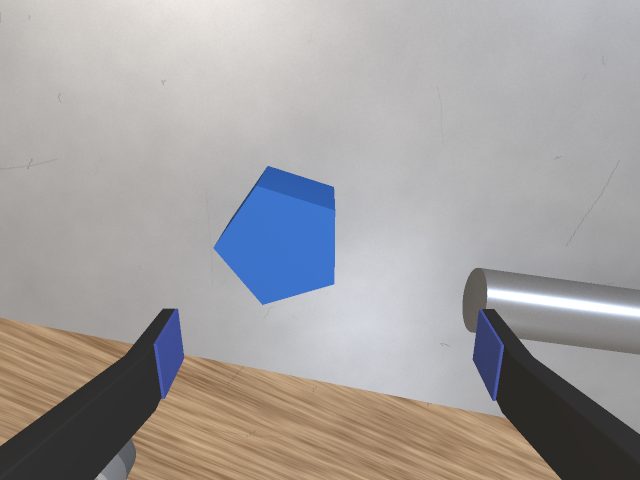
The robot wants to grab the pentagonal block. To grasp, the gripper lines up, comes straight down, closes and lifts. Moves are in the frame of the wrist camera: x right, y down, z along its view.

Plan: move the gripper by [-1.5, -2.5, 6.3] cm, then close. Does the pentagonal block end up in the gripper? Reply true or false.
true

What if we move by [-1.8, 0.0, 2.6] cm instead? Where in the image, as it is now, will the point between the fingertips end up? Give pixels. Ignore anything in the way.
[279, 320]

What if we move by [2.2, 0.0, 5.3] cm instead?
[375, 310]
